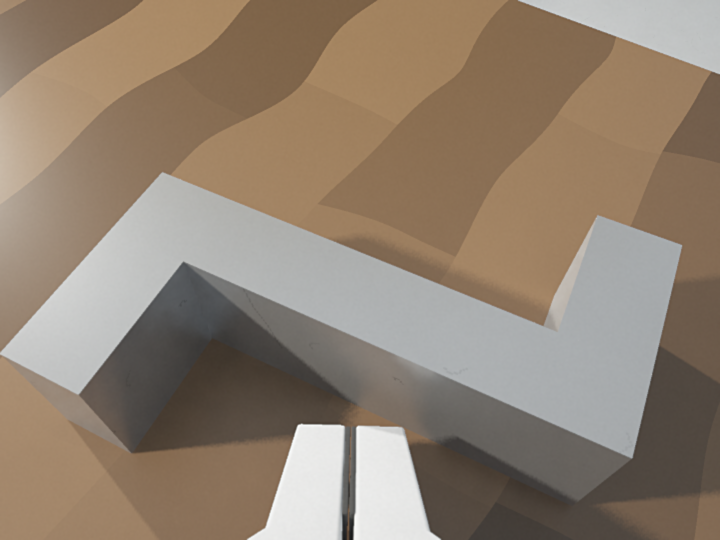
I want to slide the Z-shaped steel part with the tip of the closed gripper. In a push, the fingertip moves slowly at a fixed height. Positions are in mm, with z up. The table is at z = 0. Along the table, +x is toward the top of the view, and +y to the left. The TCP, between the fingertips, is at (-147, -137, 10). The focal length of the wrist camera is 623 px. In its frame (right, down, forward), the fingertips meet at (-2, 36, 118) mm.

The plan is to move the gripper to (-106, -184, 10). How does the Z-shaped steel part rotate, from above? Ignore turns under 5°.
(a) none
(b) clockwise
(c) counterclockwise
c
